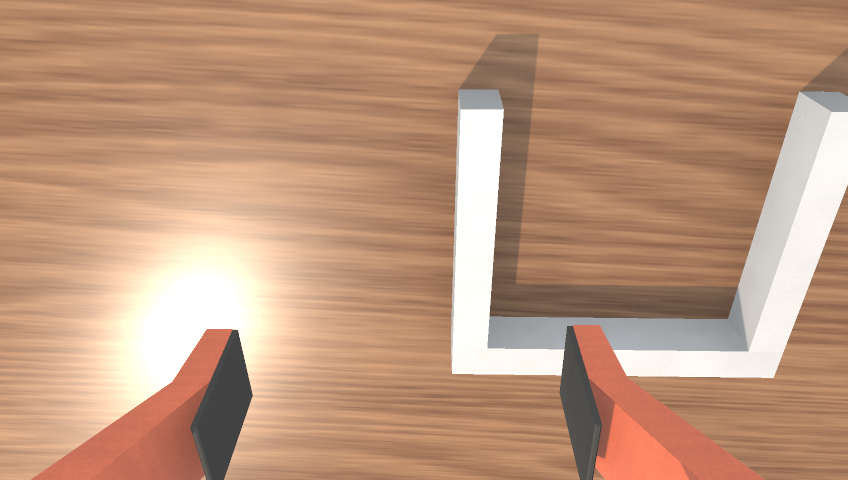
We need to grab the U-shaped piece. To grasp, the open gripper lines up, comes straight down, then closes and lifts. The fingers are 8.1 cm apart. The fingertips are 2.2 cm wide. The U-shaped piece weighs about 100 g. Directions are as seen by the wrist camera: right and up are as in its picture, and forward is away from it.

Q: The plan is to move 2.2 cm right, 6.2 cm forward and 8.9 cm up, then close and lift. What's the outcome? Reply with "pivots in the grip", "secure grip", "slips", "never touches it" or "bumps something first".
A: secure grip

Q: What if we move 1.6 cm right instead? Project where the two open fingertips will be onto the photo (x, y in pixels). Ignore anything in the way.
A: [309, 363] and [627, 360]

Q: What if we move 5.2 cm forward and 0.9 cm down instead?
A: [289, 358] and [528, 356]

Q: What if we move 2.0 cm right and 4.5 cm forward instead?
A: [345, 336] and [593, 333]

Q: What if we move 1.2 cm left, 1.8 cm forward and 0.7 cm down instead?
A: [222, 376] and [506, 374]
